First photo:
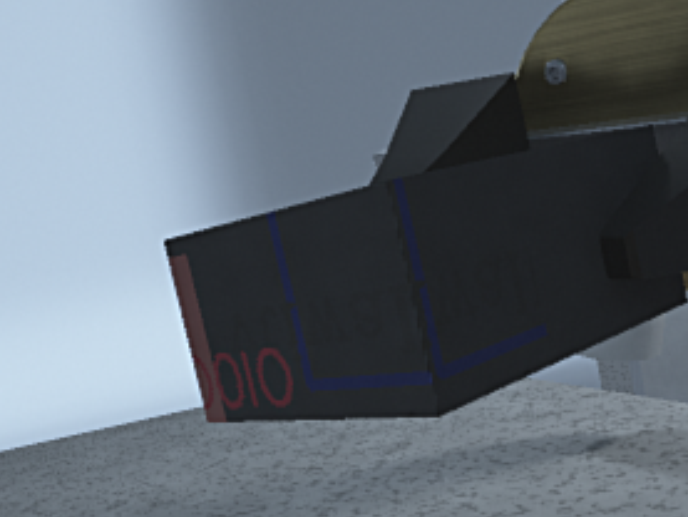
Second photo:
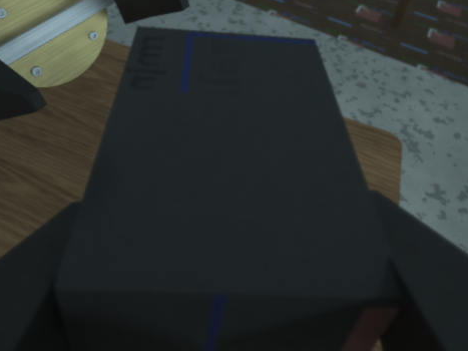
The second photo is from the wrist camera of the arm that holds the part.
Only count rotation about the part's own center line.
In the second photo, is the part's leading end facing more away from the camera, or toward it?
away

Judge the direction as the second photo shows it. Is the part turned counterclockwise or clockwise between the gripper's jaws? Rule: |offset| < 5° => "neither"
clockwise

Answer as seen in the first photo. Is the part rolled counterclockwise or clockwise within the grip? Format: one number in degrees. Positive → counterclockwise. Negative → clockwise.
7
